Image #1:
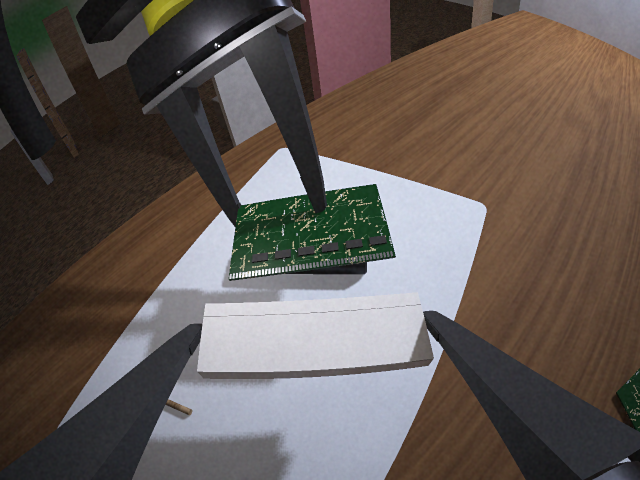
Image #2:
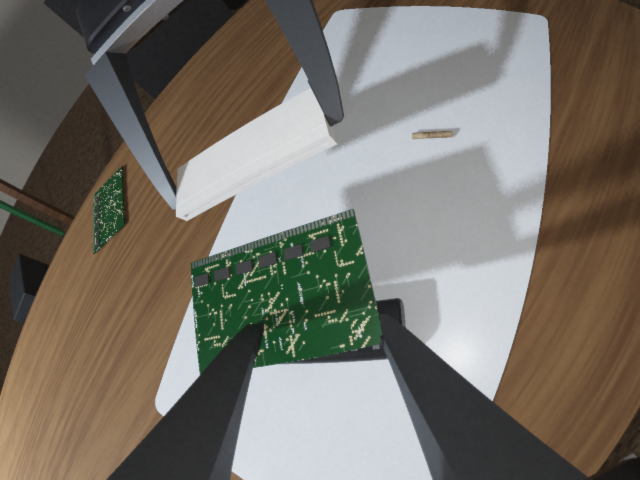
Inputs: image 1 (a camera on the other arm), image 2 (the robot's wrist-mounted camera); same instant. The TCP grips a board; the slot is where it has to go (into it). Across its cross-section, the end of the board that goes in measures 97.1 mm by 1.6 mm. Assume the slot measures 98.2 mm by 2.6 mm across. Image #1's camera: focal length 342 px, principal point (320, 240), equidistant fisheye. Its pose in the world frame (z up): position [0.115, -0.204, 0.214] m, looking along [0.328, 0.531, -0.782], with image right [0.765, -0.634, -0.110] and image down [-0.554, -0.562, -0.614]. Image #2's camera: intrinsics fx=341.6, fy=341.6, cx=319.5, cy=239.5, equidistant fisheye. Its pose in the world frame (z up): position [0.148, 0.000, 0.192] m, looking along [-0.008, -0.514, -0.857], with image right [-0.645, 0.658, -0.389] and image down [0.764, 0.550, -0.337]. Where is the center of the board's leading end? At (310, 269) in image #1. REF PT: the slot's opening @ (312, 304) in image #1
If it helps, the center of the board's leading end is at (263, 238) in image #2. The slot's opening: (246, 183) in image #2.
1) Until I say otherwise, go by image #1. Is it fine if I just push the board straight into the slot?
No. Roll the board 8 degrees counterclockwise, as seen from its tail end. Move the board 10.7 mm toward the camera. Then push it straight in.
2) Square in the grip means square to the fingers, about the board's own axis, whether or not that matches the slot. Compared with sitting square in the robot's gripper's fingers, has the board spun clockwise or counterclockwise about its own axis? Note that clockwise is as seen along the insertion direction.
Counterclockwise
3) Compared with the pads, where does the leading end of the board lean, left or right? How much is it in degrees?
Right, 6 degrees
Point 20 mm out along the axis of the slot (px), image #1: (310, 271)
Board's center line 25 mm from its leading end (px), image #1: (308, 236)
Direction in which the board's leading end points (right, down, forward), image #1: [0.06, 0.75, -0.66]
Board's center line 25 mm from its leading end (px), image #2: (269, 285)
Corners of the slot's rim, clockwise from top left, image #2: (184, 215), (323, 142), (325, 145), (188, 216)
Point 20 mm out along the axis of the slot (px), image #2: (249, 216)
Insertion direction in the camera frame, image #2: [-0.17, -0.91, 0.38]
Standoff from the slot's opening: 29.1 mm
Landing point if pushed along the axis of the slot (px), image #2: (258, 190)
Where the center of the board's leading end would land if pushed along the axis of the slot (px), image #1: (312, 315)
